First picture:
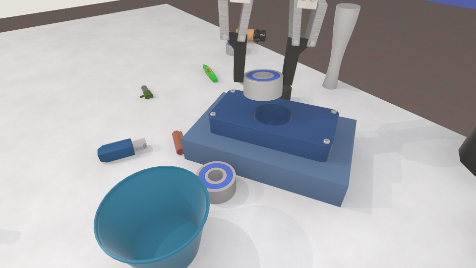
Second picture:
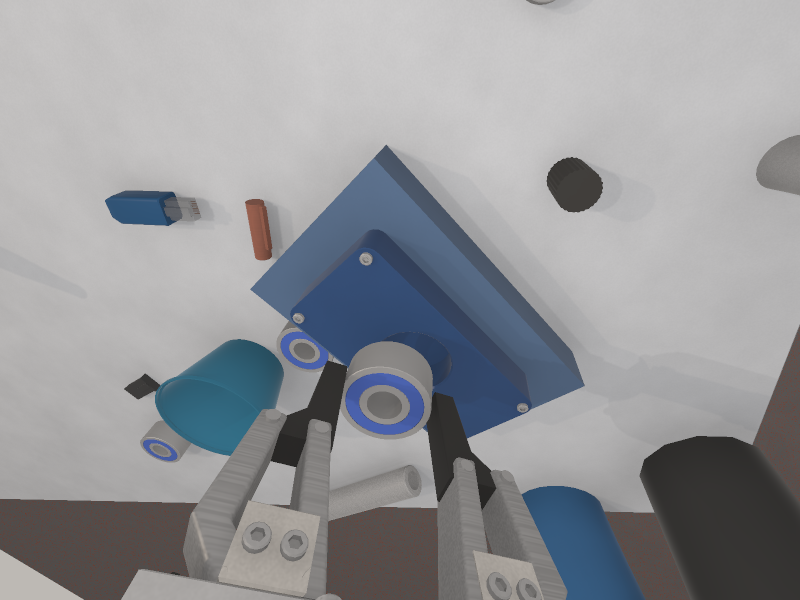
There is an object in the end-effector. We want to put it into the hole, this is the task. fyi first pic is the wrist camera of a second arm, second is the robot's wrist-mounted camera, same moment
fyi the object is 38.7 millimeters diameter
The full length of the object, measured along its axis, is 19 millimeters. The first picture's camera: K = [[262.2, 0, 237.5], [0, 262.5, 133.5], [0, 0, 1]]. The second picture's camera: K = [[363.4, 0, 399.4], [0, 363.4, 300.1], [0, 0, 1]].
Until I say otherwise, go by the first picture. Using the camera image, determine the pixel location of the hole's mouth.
(272, 113)
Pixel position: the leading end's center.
(262, 93)
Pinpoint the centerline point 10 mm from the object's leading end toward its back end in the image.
(262, 83)
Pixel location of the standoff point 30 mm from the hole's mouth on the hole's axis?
(275, 87)
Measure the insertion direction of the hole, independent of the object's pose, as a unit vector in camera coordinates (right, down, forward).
[0.01, 0.77, 0.63]
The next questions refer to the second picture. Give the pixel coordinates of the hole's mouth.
(412, 363)
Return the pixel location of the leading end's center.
(390, 377)
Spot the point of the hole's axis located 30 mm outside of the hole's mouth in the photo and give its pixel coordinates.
(404, 409)
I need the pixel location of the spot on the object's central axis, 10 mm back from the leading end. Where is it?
(387, 391)
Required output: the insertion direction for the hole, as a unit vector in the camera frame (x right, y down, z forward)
[0.15, -0.55, 0.82]
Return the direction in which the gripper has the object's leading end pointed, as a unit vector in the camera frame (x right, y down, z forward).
[0.11, -0.44, 0.89]
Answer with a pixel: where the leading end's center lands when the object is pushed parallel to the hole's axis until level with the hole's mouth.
(397, 347)
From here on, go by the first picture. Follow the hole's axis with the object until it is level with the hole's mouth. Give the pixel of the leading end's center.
(261, 110)
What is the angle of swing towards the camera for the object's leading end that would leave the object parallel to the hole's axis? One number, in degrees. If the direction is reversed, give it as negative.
-8
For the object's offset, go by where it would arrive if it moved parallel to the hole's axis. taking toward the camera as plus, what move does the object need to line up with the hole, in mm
+4.4 mm
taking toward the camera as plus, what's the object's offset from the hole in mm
-4.4 mm
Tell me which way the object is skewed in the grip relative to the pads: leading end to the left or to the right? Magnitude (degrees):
6 degrees right
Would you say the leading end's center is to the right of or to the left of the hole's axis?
left
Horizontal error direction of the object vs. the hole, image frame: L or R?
L
